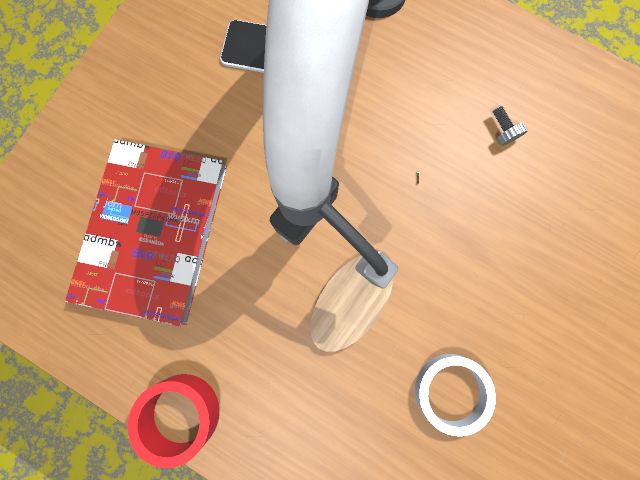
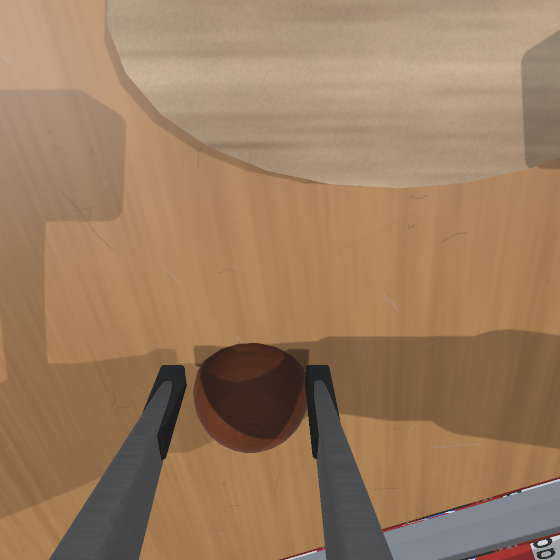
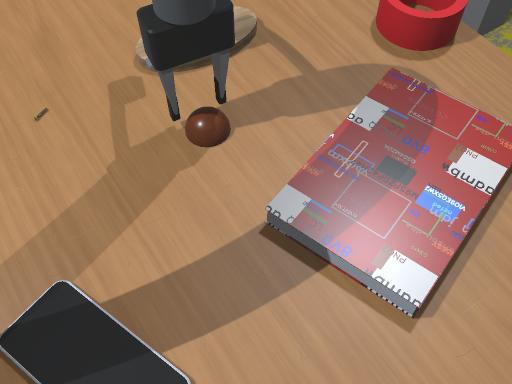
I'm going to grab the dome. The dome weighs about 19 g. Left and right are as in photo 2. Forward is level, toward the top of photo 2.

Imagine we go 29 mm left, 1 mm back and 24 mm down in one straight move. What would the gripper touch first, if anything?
The dome
